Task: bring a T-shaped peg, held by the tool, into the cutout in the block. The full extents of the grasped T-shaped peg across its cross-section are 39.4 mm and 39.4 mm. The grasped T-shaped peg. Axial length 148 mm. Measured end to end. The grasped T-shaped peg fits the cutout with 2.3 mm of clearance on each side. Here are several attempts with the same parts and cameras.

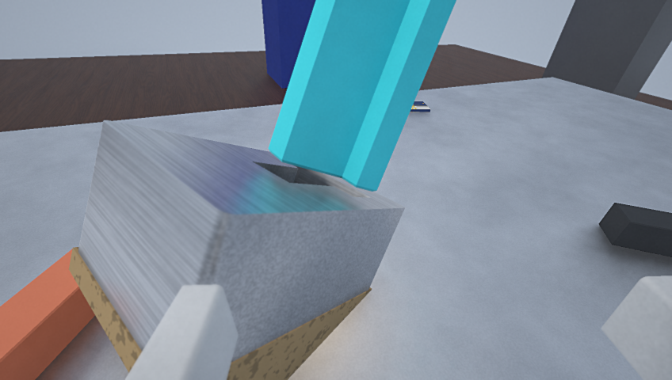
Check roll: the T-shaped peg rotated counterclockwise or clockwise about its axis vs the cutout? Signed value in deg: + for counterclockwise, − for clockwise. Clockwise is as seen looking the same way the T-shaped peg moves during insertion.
-23.7
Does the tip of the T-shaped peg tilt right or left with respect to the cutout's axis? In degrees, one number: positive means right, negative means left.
0.0
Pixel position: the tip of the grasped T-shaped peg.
(315, 168)
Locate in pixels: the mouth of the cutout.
(306, 175)
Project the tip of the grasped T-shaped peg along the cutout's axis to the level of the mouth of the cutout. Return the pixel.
(312, 177)
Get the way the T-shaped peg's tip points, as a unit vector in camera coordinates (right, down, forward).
[-0.35, 0.91, 0.22]

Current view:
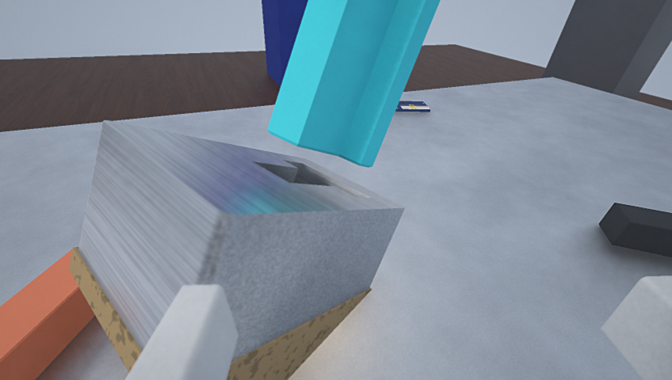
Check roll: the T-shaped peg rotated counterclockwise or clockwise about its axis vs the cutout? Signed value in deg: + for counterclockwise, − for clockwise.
0.0
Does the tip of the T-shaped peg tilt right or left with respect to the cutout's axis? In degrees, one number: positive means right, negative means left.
0.0
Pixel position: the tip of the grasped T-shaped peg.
(313, 147)
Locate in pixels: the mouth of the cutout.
(306, 175)
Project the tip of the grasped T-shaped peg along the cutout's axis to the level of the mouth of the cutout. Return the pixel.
(303, 174)
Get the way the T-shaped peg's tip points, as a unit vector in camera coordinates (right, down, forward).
[-0.35, 0.91, 0.21]

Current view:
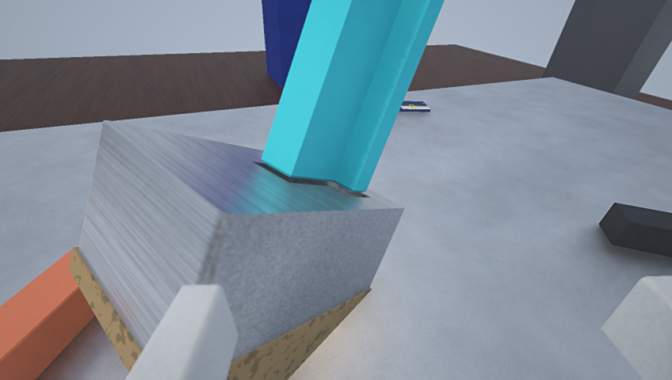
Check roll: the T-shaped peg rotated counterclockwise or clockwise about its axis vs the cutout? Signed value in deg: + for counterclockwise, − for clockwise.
0.0
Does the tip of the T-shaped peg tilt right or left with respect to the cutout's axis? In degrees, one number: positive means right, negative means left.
0.0
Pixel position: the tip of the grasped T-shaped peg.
(307, 173)
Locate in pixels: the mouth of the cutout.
(306, 175)
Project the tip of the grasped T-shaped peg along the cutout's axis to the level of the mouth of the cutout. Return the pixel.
(306, 175)
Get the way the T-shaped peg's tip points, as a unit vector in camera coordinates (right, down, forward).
[-0.35, 0.91, 0.22]

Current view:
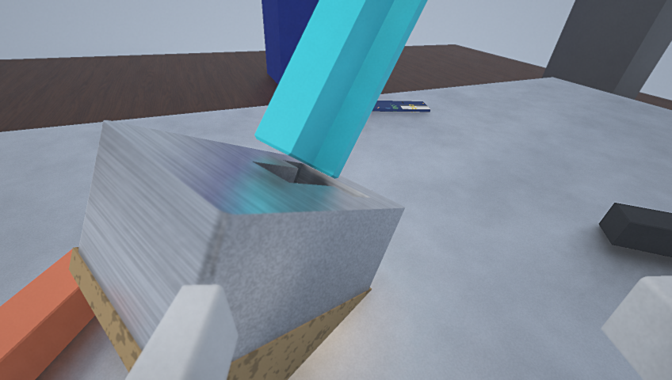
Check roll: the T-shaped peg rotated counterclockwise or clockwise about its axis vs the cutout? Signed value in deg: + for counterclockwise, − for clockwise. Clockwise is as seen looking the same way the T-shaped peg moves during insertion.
17.4
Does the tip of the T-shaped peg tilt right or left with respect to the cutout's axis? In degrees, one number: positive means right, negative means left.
-7.0
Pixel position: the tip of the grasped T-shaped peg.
(289, 156)
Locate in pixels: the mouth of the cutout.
(306, 175)
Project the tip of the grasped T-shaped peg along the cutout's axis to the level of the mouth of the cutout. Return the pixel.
(286, 165)
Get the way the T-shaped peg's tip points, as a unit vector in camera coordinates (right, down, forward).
[-0.45, 0.89, 0.05]

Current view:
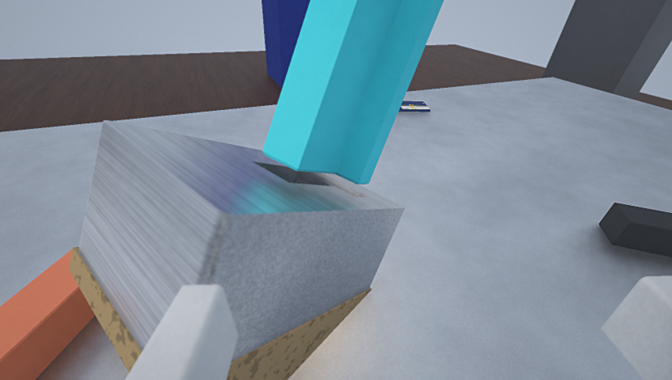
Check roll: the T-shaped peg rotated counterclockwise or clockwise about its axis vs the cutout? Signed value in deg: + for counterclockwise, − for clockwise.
5.8
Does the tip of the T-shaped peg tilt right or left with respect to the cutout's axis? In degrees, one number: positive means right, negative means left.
0.0
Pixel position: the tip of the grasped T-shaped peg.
(309, 166)
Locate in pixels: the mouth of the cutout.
(306, 175)
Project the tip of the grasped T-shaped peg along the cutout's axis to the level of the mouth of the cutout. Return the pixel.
(304, 178)
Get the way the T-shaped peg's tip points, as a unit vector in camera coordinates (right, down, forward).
[-0.35, 0.91, 0.22]
